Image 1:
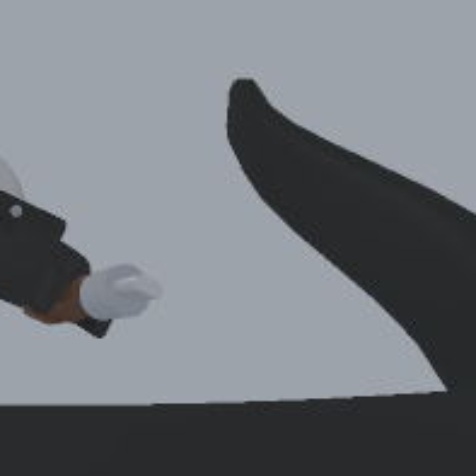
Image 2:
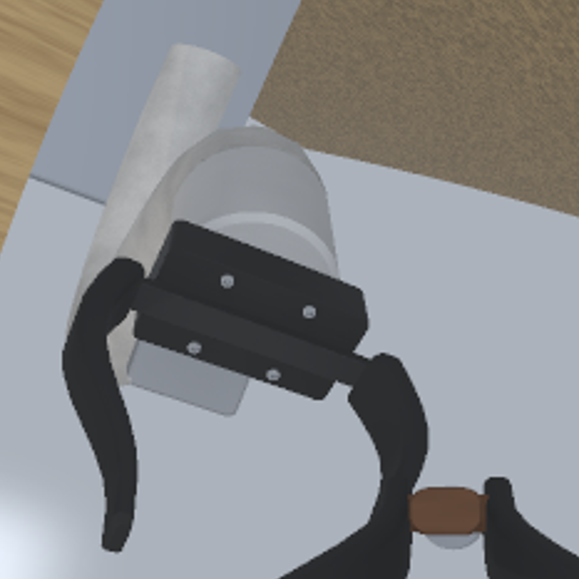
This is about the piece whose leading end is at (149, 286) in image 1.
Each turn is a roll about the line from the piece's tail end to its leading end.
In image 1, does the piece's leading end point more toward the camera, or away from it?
toward
